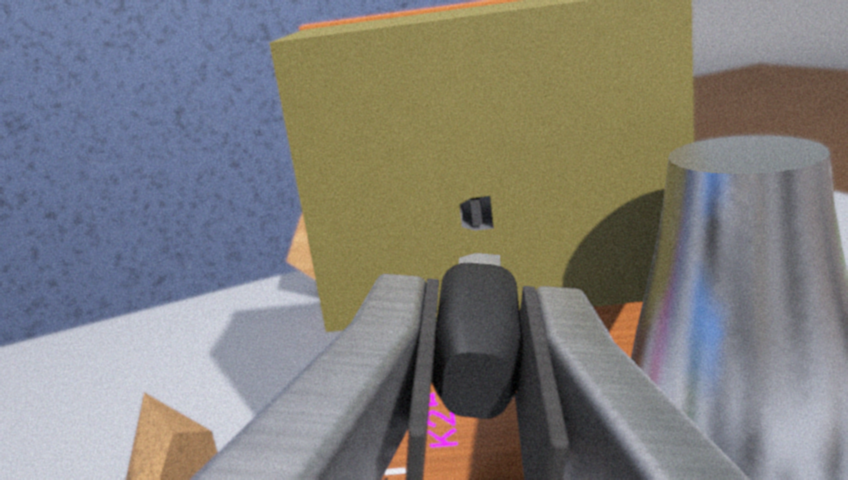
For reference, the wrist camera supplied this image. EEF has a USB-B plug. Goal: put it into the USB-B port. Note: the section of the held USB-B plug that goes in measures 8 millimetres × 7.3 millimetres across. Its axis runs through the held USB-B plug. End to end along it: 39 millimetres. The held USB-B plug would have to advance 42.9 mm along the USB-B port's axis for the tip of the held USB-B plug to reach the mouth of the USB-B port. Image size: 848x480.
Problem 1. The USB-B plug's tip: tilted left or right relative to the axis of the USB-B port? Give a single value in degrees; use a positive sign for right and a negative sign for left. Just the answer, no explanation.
1
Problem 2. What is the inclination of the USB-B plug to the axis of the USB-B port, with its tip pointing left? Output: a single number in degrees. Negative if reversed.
-1
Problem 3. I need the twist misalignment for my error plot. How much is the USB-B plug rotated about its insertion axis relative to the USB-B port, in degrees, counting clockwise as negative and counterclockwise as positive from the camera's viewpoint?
-11°
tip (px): (478, 273)
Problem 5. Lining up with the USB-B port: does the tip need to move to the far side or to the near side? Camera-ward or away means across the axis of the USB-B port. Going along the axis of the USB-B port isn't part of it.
far side
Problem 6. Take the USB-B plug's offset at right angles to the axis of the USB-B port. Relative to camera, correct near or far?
Far
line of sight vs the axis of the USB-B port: 18 deg
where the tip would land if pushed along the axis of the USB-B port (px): (475, 203)
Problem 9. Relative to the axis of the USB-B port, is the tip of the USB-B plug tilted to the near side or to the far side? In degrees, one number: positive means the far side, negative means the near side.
-1
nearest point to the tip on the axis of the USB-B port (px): (479, 285)
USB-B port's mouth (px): (476, 213)
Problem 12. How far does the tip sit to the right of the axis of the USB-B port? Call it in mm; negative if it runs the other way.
-0.2
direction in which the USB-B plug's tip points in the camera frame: [0.07, -0.35, 0.93]
